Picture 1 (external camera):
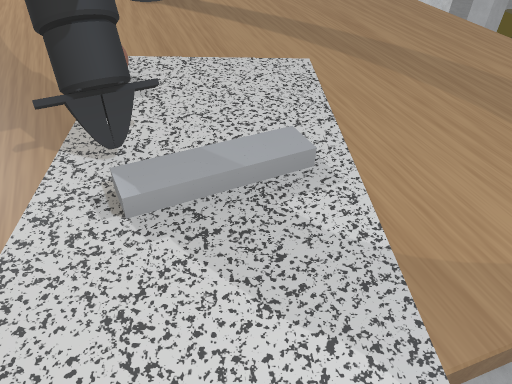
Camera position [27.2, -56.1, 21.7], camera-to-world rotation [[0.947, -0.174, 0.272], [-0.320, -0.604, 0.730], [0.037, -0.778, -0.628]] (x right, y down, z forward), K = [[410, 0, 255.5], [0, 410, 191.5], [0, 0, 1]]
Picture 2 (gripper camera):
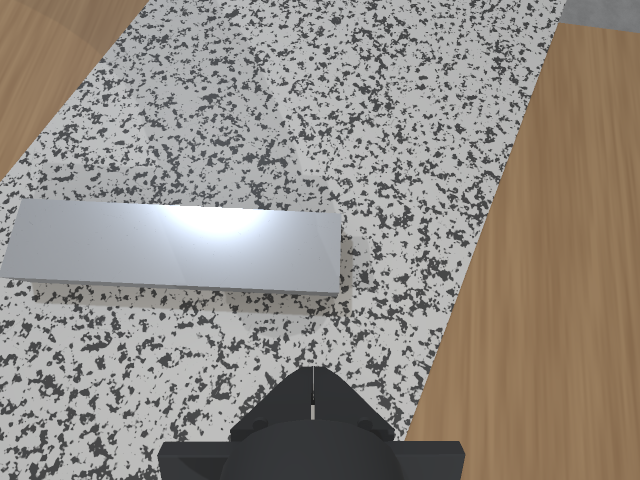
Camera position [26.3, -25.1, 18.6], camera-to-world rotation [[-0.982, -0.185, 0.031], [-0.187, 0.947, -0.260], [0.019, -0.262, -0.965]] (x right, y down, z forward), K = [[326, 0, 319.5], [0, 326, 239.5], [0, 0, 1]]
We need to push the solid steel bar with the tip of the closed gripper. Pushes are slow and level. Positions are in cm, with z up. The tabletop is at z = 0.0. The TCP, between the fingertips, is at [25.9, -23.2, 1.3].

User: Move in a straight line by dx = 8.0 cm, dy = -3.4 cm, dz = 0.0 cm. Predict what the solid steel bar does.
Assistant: It slides along with almost no turn.

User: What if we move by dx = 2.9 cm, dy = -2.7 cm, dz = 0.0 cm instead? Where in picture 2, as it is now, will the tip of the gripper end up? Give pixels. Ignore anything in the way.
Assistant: [268, 303]

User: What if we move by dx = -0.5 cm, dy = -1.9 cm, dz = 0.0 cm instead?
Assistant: [330, 331]
